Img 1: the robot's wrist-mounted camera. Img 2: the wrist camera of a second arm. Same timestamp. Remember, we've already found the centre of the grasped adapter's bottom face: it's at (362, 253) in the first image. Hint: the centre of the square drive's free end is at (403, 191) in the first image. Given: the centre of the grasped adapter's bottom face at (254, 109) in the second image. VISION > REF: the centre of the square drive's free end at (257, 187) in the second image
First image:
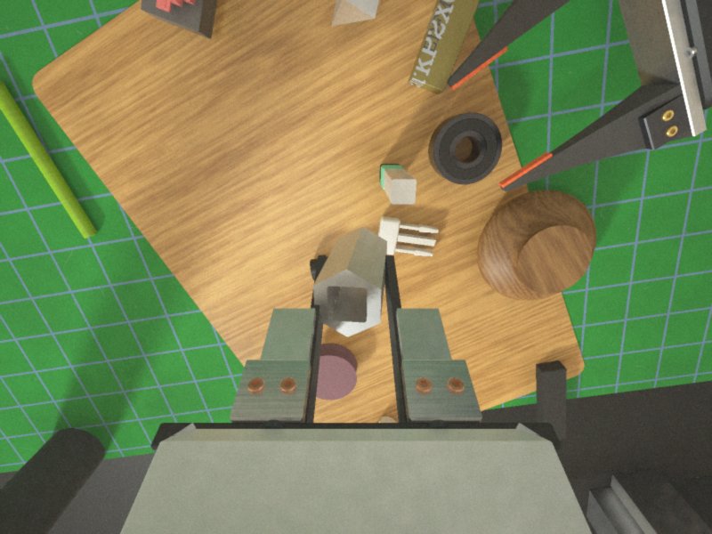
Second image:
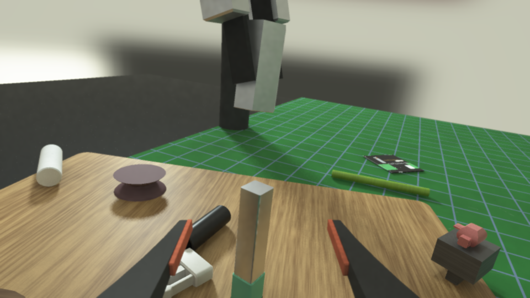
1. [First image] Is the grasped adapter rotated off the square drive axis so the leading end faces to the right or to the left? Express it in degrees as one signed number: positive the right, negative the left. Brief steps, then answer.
Leading end at (362, 253)
30 mm back along its center line: (353, 283)
If it were straight, that would be at (363, 280)
The difference has a component of 10.2 px to the left
At about 2.71 px/mm, that's 10.2 / 2.71 = 3.8 mm
Its back end leans asin(3.8 / 30) = 7° that way, so its leading end points to the right
=> 7

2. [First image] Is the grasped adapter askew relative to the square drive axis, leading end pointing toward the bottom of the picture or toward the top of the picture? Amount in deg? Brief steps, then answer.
Leading end at (362, 253)
30 mm back along its center line: (353, 283)
If it were straight, that would be at (363, 280)
The difference has a component of 2.8 px toward the bottom of the picture
At about 2.48 px/mm, that's 2.8 / 2.48 = 1.1 mm
Its back end leans asin(1.1 / 30) = 2° that way, so its leading end points toward the top of the picture
=> Up, 2°

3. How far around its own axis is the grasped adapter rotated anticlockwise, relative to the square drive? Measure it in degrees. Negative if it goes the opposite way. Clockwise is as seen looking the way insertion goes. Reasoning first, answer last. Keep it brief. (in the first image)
Across its leading end, its midline runs from (338, 252) to (386, 254)
Matched to the square drive, that would run from (338, 252) to (386, 254)
So it's rolled about 0°
=> 0

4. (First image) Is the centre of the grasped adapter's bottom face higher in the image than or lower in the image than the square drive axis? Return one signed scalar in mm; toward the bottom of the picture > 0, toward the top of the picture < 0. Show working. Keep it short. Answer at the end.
Leading end at (362, 253), square drive at (403, 191)
Gap along the axis ≈ 34.1 mm
Pushed straight on, it lands at (361, 232)
Its miss has a component of 40.6 px toward the bottom of the picture
Scale that way ≈ 1.87 px/mm
Offset = 40.6 / 1.87 = 21.7 mm
=> 21.7
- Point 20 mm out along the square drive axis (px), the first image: (409, 199)
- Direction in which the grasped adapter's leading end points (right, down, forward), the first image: [0.13, -0.40, 0.91]
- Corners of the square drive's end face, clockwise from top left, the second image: (240, 187), (254, 180), (274, 187), (260, 195)
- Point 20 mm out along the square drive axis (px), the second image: (261, 150)
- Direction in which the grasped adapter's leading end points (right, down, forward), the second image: [-0.14, 0.97, 0.20]
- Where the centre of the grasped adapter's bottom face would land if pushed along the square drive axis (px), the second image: (249, 164)
